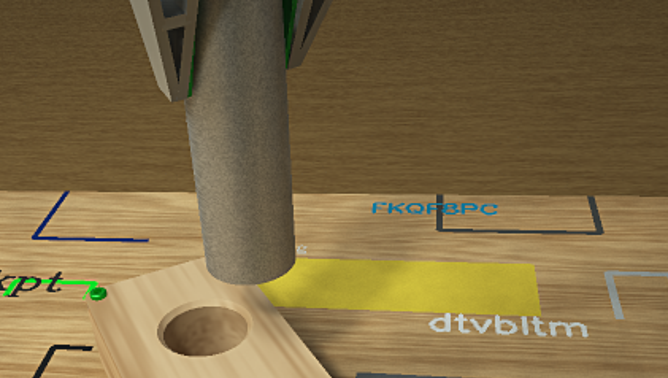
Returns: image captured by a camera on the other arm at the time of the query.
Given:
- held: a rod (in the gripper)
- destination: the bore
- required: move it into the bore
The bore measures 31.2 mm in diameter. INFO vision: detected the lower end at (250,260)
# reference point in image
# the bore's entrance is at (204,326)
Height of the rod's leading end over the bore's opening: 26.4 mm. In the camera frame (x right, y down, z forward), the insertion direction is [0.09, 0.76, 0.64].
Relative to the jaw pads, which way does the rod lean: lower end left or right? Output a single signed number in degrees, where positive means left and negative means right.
-1
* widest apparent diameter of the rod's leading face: 90 px
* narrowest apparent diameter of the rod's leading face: 48 px
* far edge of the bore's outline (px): (203,302)
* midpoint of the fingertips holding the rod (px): (231,76)
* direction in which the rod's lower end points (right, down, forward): [0.09, 0.76, 0.64]
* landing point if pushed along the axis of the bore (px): (256,322)
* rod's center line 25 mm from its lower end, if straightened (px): (244,193)
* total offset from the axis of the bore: 19 mm
